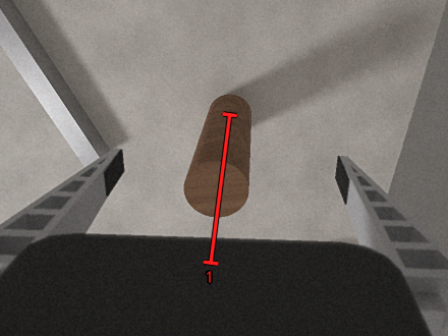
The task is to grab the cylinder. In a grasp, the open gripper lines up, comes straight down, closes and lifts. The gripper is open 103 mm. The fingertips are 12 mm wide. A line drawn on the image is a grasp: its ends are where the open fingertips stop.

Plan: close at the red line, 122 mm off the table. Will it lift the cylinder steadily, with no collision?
No.
